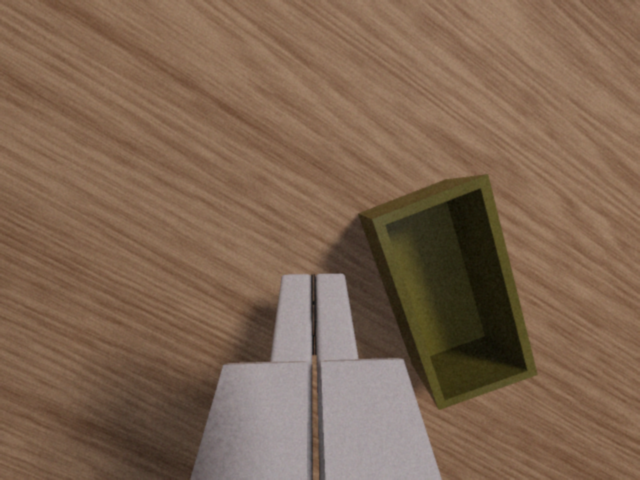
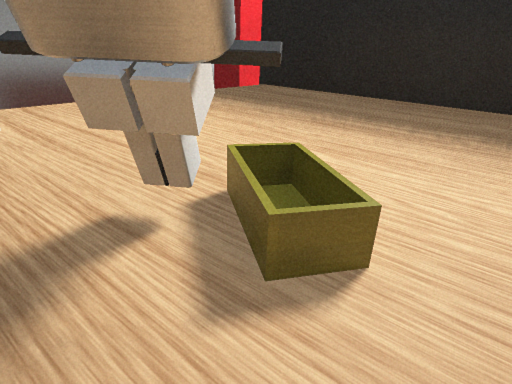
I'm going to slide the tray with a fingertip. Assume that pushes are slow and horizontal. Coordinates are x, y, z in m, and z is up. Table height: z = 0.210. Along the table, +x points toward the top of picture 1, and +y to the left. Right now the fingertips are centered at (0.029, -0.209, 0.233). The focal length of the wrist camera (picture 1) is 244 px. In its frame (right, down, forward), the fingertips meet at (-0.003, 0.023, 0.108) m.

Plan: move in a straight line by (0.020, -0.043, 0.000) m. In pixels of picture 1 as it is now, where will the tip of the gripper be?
(412, 248)

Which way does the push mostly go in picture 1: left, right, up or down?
right

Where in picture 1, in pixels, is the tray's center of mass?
(438, 286)

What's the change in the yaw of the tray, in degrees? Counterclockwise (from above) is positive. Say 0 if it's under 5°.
-26

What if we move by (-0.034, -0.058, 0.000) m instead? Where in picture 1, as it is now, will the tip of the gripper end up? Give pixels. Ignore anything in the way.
(435, 358)
